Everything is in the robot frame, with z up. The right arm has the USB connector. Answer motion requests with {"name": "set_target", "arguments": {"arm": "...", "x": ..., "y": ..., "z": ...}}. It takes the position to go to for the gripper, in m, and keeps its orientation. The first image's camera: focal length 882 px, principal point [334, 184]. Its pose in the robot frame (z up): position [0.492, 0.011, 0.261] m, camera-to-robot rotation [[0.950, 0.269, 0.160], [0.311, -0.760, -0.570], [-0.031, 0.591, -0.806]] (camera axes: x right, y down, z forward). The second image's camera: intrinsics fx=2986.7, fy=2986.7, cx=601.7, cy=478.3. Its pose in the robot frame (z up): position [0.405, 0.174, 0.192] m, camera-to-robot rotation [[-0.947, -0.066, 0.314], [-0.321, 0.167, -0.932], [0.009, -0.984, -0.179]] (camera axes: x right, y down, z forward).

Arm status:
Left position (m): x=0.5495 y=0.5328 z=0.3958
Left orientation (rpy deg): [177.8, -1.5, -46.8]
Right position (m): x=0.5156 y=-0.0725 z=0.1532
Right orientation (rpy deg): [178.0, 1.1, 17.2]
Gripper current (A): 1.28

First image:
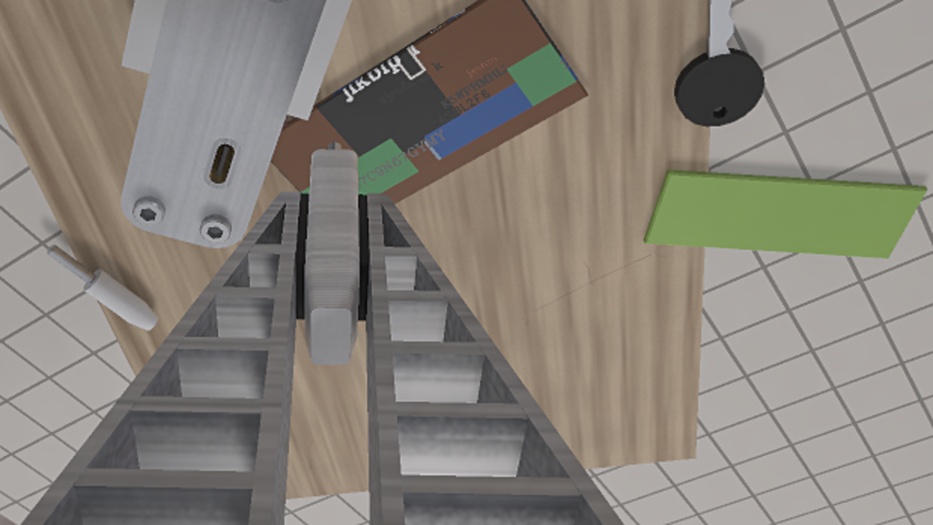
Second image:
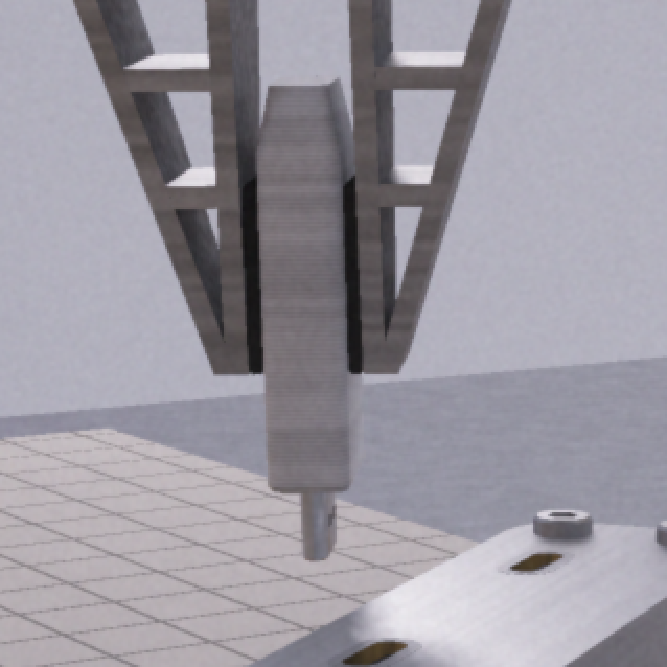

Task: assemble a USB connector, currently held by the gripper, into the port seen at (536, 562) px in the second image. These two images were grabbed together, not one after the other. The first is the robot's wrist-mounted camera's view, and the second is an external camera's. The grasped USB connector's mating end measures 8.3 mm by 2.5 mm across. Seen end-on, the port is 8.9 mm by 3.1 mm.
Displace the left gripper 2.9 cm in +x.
{"name": "set_target", "arguments": {"arm": "left", "x": 0.5785, "y": 0.5328, "z": 0.3958}}
